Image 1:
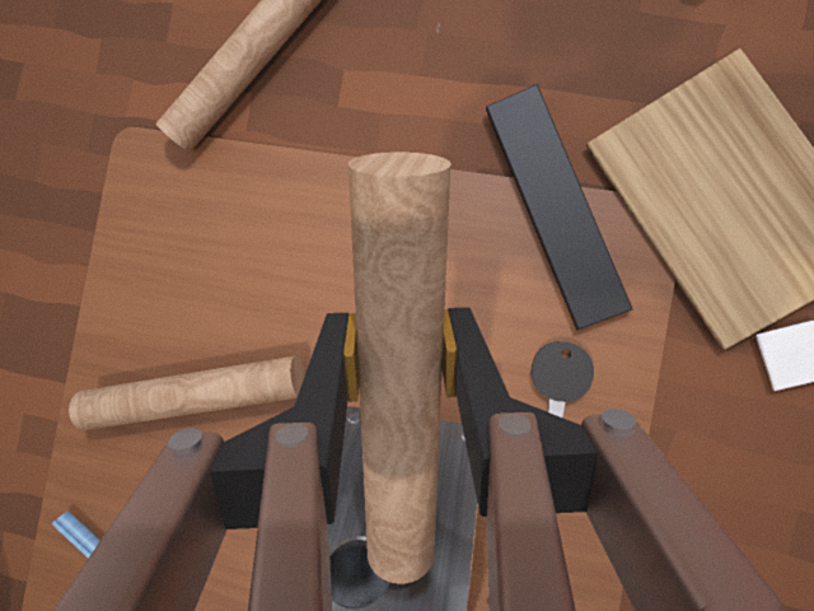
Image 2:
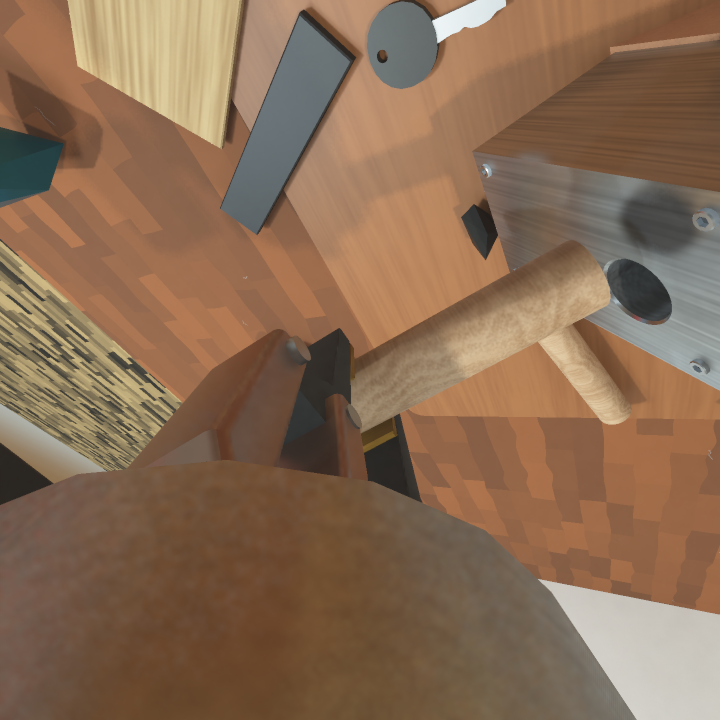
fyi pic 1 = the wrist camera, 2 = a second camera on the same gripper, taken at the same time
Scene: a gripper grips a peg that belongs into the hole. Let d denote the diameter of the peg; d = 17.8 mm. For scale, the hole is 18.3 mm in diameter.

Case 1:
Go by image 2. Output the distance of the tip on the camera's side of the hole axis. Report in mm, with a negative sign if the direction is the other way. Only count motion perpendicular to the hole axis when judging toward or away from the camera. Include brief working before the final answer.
Image 2: tip at [585, 273], hole at [634, 292]
Image 1: tip at [400, 552], hole at [356, 570]
Let g be the gap along the axis, d the offset away from image 2's camera, and s the offset downward in image 2
s ≈ -10.3 mm
In image 2 it looks 4.7 mm out along the axis: 0.85 g + 0.52 d + 0.03 s = 4.7
In image 1 it looks 1.8 mm out along the axis: 0.41 g + 0.84 d - 0.36 s = 1.8
Solving: g = 10.4 mm, d = -7.3 mm
Answer: +7.3

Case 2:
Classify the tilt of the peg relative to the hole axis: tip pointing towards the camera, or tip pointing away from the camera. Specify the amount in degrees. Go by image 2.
towards, 9 deg

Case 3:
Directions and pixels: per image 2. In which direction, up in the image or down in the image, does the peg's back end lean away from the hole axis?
up

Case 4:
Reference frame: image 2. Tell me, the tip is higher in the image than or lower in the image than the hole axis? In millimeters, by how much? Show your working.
Tip at [585, 273], hole at [634, 292]
Gap along the axis ≈ 10.2 mm
Pushed straight in, it lands at [621, 248]
Its miss has a component of 43.6 px up in the image
Scale that way ≈ 4.24 px/mm
Offset = 43.6 / 4.24 = 10.3 mm
Answer: higher, 10.3 mm
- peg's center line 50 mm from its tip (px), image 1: [400, 404]
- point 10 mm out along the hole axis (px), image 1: [354, 554]
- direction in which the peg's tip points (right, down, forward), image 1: [0.00, 0.88, 0.47]
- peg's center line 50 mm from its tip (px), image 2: [399, 373]
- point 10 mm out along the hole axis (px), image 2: [601, 315]
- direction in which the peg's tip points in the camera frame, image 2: [0.86, -0.48, -0.18]
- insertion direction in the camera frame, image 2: [0.82, -0.57, 0.00]
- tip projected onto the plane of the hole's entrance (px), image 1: [401, 569]

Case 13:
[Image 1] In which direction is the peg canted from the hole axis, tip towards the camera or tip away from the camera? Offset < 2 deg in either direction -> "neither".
towards

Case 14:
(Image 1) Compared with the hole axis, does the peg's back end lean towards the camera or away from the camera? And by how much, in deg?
away, 11 deg
